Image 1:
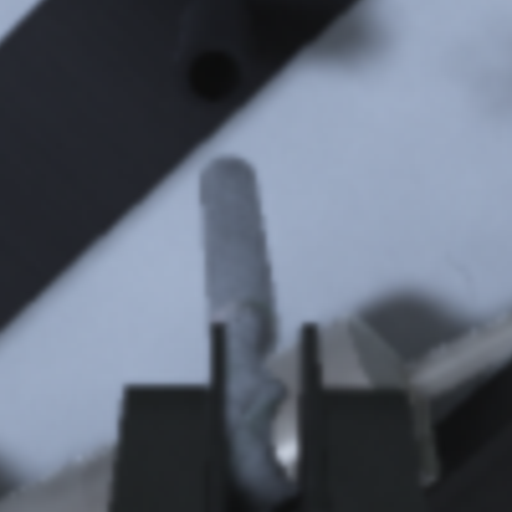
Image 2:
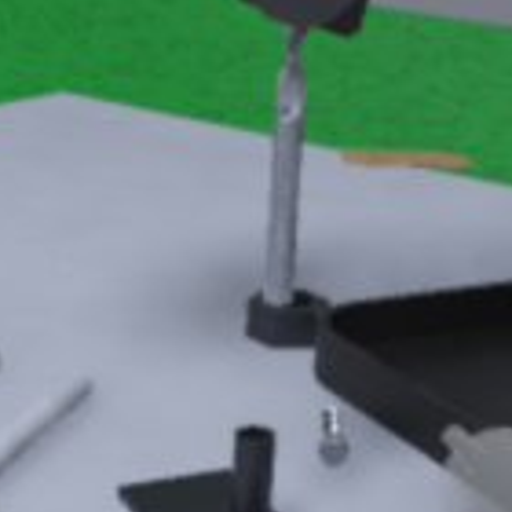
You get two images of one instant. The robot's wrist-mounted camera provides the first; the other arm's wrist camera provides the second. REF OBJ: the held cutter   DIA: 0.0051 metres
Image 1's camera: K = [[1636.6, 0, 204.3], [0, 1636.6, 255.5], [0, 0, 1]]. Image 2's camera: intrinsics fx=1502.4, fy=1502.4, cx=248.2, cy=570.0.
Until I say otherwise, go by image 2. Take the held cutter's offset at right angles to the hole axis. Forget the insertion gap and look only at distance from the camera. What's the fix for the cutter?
Move it toward the camera.

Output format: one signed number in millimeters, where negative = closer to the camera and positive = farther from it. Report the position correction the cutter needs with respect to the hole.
-1

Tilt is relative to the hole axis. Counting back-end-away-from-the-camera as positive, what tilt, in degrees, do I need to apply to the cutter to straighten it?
-3 degrees

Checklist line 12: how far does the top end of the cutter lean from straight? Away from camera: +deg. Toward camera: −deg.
3°

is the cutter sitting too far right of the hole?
yes
